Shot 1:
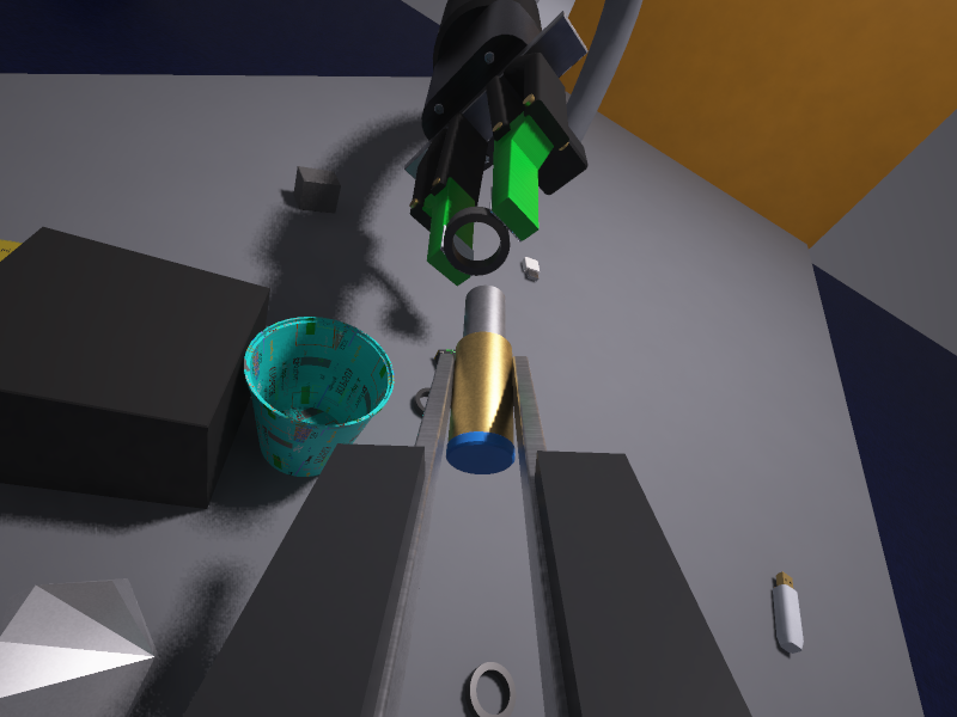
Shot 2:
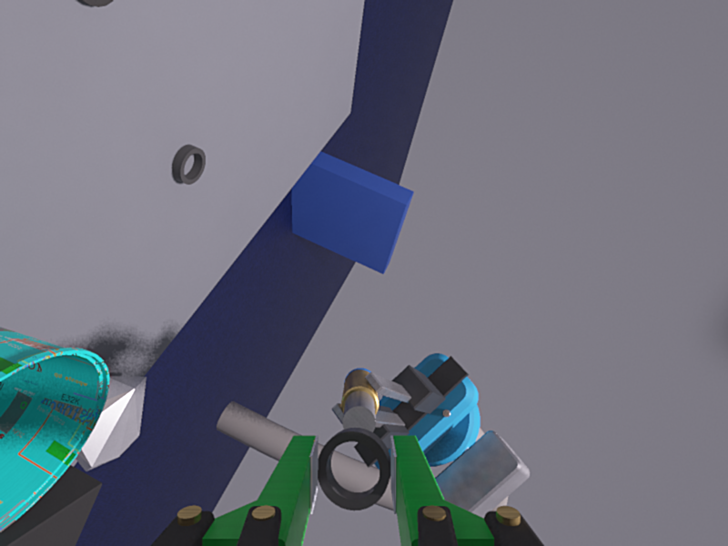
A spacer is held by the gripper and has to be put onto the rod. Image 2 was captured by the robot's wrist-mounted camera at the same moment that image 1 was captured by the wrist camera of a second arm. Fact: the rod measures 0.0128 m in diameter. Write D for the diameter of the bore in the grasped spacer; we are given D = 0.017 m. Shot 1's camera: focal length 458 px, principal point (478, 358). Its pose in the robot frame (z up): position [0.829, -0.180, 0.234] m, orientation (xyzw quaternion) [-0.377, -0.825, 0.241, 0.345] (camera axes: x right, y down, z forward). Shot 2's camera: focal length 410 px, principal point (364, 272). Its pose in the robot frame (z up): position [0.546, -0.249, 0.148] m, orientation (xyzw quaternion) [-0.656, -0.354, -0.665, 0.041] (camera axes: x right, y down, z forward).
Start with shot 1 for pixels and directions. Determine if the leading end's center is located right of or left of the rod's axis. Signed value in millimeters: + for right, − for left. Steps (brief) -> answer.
Leading end at (476, 245), rod at (485, 300)
Gap along the axis ≈ 23.8 mm
Pushed straight on, it lands at (473, 292)
Its miss has a component of 12.2 px left
Scale that way ≈ 3.16 px/mm
Offset = 12.2 / 3.16 = 3.9 mm
Answer: -3.9
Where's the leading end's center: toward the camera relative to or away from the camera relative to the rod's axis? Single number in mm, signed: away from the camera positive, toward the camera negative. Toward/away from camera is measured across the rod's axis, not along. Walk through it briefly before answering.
Shot 1: leading end at (476, 245), rod at (485, 300)
Shot 2: leading end at (356, 464), rod at (359, 422)
Let g be the gap along the axis, d the offset away from shot 1's camera, and s the offset to the right in shot 1
s ≈ -3.9 mm
In shot 1 it looks 18.7 mm out along the axis: 0.69 g - 0.73 d - 0.01 s = 18.7
In shot 2 it looks -0.4 mm across the axis (right is positive): -0.72 d + 0.69 s = -0.4
Solving: g = 23.7 mm, d = -3.2 mm
Answer: -3.2
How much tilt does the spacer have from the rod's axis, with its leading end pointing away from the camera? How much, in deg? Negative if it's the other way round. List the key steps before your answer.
Leading end at (476, 245)
10 mm back along its center line: (477, 234)
If it were straight, that would be at (477, 228)
The difference has a component of 5.4 px away from the camera
At about 2.34 px/mm, that's 5.4 / 2.34 = 2.3 mm
Its back end leans asin(2.3 / 10) = 13° that way, so its leading end points toward the camera
Answer: -13
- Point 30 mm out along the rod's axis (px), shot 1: (487, 243)
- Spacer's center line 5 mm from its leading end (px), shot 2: (353, 469)
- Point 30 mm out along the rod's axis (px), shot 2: (357, 457)
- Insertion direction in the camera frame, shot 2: [0.00, 0.00, 1.00]
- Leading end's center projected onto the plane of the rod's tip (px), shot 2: (357, 435)
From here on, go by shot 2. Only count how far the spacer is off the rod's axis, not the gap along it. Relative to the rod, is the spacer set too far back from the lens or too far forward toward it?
Too far back from the lens, 5.0 mm.
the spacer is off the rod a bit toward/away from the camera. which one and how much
away, 5.0 mm
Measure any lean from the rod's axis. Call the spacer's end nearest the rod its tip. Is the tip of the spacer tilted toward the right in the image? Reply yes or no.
yes
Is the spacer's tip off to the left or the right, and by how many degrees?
The right, 10°
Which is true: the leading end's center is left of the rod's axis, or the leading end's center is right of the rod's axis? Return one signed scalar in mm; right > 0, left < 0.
-0.4
